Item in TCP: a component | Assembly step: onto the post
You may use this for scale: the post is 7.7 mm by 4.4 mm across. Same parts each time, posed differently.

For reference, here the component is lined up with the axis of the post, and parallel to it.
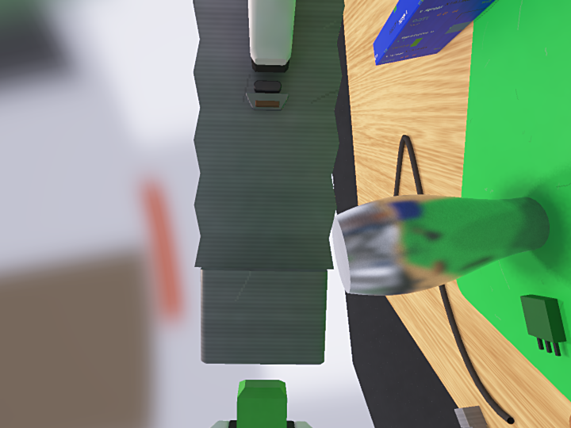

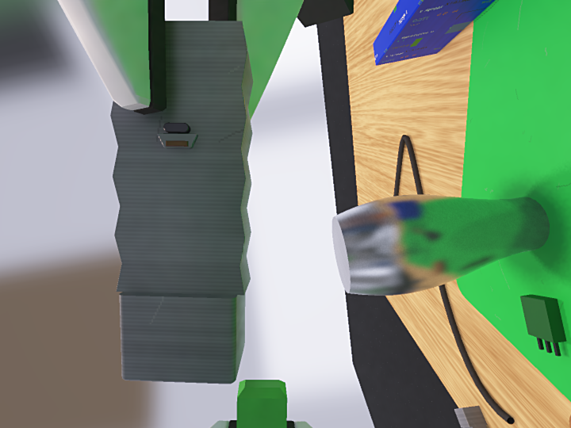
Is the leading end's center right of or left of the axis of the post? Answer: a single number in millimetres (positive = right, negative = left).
-11.7

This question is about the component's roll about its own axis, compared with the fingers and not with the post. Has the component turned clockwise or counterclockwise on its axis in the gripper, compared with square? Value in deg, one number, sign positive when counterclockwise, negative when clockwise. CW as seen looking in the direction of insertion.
+28

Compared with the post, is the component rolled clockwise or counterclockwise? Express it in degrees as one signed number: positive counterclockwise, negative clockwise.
-3

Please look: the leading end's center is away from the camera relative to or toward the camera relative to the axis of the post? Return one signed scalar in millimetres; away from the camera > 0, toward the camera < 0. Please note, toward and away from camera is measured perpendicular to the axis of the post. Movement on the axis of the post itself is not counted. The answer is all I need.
+4.6

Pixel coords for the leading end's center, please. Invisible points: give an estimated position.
[190, 360]

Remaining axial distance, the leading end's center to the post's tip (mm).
2.1 mm

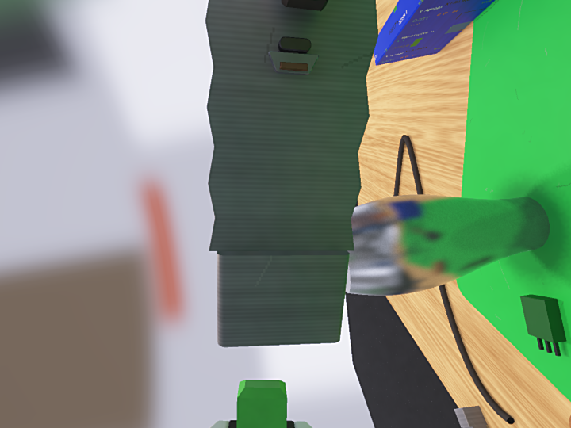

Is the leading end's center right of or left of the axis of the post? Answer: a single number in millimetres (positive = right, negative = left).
+1.7

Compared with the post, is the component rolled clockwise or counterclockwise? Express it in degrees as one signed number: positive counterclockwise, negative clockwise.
+6

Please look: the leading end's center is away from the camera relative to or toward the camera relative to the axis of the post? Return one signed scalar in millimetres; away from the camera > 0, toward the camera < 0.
+0.1

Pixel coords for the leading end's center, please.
[274, 320]

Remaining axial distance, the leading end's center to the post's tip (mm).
10.4 mm

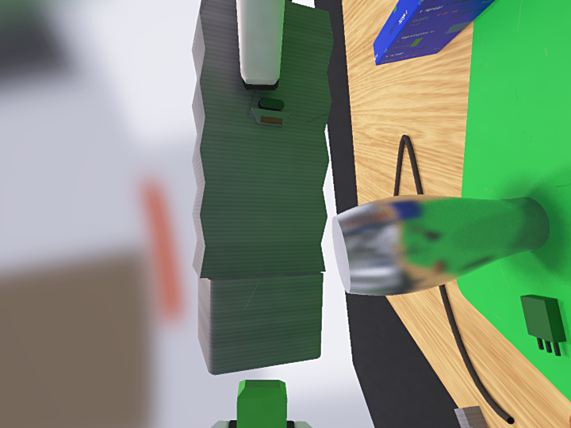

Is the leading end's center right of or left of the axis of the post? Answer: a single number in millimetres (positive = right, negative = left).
-1.2

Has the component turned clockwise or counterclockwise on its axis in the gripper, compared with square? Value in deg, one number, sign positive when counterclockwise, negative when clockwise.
+19

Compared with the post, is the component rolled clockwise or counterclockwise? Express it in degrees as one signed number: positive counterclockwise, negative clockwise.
+19

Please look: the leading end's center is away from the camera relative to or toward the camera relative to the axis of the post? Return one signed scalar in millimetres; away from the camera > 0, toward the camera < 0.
+1.5

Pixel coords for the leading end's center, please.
[255, 347]

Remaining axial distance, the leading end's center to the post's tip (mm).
5.3 mm

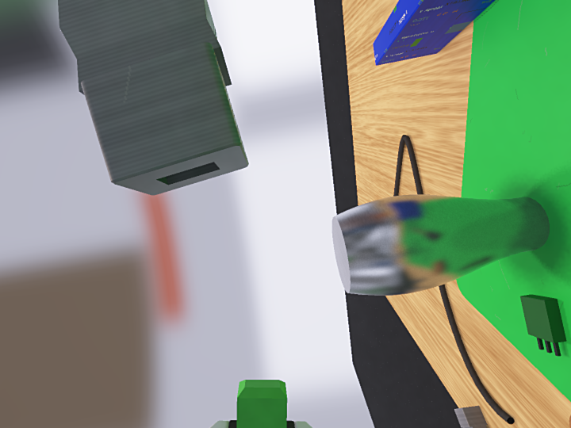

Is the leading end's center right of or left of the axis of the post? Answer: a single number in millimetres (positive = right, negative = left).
-11.1

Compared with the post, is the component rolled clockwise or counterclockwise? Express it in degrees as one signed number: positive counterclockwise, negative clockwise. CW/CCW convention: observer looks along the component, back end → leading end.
-1

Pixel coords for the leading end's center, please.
[189, 174]

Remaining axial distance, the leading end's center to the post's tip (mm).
32.6 mm

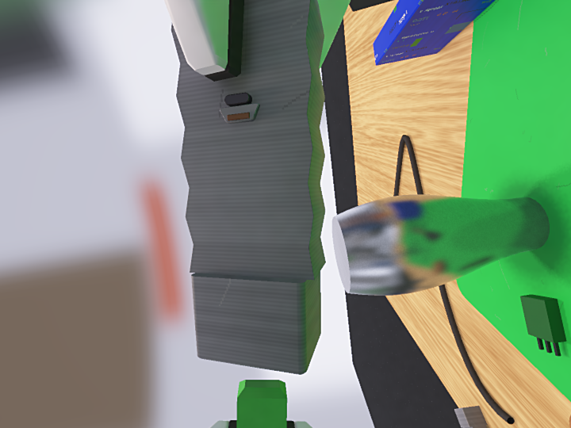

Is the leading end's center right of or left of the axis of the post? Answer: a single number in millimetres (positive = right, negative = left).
0.0

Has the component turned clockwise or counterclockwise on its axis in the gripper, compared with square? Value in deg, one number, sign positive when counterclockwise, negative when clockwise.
+13

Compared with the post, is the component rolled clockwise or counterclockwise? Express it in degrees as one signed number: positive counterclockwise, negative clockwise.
-20

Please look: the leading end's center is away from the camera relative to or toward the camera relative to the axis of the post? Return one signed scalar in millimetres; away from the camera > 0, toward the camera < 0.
+1.8

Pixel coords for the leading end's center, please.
[263, 344]

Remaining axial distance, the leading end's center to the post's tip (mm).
5.6 mm

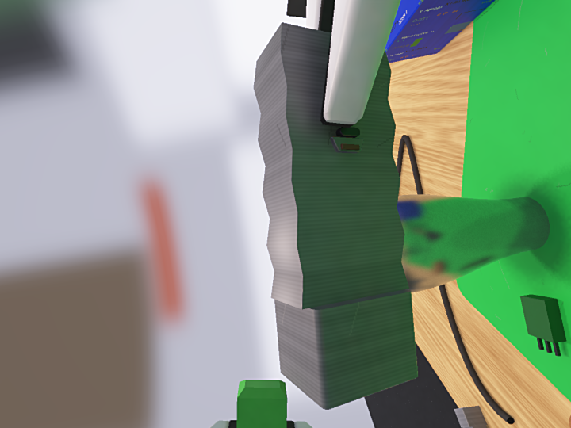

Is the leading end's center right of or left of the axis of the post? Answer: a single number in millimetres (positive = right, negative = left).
+13.1

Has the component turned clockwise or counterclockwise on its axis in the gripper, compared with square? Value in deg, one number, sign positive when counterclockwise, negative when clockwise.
+24

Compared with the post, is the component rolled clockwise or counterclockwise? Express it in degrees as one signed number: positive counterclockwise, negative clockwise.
+23

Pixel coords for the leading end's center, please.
[345, 375]

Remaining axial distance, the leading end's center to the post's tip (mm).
1.8 mm

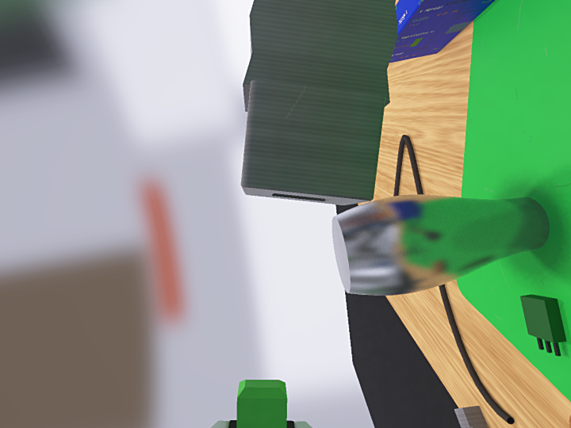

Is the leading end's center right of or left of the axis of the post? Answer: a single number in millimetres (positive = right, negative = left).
+5.2

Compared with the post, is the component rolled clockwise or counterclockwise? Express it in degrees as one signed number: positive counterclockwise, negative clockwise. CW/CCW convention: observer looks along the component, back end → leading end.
+2

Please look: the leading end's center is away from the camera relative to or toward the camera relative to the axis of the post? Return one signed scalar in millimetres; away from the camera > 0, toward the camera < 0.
-0.8

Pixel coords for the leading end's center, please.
[300, 197]

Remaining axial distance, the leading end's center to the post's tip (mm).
29.5 mm
